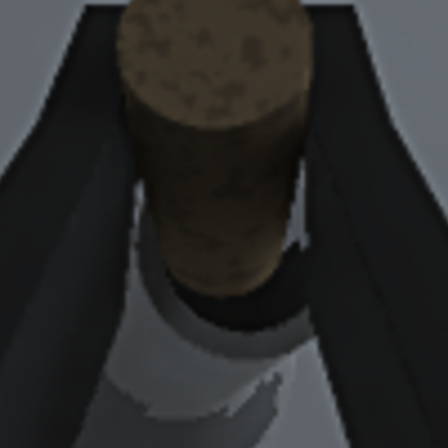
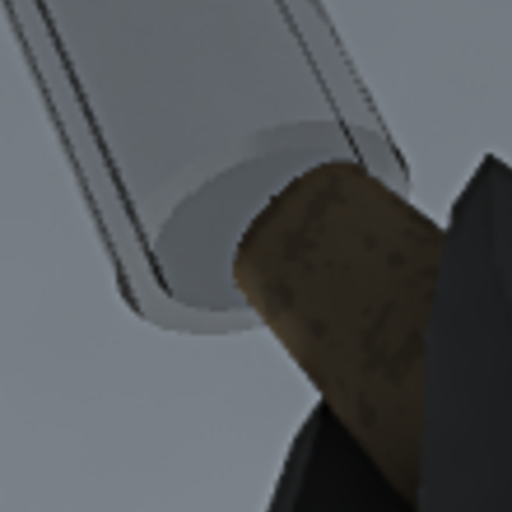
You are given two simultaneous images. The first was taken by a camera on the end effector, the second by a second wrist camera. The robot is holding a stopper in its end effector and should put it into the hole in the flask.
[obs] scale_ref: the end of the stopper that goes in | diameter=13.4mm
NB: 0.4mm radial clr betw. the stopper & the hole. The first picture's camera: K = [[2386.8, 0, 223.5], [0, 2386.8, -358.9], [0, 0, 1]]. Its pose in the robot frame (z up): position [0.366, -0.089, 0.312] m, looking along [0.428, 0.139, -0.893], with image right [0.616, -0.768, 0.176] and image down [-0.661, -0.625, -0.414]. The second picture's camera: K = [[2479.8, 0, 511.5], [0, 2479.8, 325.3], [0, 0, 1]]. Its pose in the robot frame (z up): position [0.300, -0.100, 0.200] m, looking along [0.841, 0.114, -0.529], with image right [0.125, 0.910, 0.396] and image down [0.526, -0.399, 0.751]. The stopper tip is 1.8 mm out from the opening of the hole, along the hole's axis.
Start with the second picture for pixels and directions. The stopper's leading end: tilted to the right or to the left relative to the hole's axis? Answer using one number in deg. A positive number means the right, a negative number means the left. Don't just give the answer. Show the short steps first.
Leading end at (300, 229)
10 mm back along its center line: (411, 337)
If it were straight, that would be at (362, 358)
The difference has a component of 53.0 px to the right
At about 17.6 px/mm, that's 53.0 / 17.6 = 3.0 mm
Its rear end leans asin(3.0 / 10) = 17° that way, so its leading end points to the left
Answer: -17

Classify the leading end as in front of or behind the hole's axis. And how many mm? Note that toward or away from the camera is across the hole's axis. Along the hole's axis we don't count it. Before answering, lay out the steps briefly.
The second picture: leading end at (300, 229), hole at (265, 232)
The first picture: leading end at (222, 239), hole at (245, 246)
Let g be the gap along the axis, d the offset away from the second picture's camera, and s the offset to the right in the second picture
s ≈ 1.9 mm
In the second picture it looks 0.7 mm out along the axis: 0.81 g + 0.59 d = 0.7
In the first picture it looks -1.0 mm out along the axis: 0.26 g + 0.95 d - 0.15 s = -1.0
Solving: g = 1.8 mm, d = -1.2 mm
Answer: 1.2 mm in front

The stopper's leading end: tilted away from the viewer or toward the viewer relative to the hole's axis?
Toward

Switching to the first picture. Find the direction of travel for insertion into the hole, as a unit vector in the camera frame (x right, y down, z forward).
[-0.18, 0.41, 0.89]

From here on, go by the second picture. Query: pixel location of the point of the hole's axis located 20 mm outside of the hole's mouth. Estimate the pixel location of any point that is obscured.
(390, 496)

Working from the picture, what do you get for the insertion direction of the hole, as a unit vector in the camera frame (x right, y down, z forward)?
[-0.40, -0.75, 0.53]

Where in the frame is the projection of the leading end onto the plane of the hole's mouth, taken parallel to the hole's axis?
(290, 207)

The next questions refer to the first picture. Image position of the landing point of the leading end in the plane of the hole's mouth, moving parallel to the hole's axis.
(218, 243)

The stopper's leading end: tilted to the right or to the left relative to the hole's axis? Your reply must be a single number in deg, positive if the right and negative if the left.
11

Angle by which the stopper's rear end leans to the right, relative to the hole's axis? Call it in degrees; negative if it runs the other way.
-11
